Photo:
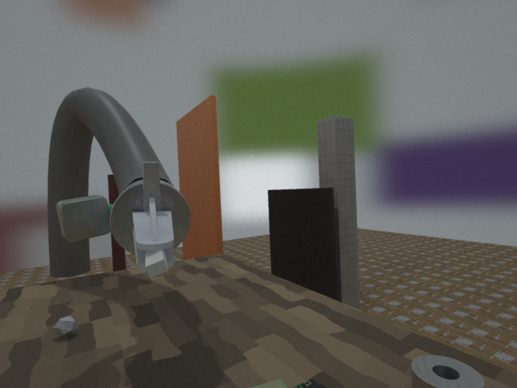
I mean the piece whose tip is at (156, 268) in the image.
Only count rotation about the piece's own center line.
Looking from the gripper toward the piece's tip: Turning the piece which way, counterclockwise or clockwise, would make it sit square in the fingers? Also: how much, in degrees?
19° counterclockwise

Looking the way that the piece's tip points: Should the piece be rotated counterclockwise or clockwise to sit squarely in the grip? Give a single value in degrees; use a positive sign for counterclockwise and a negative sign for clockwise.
19
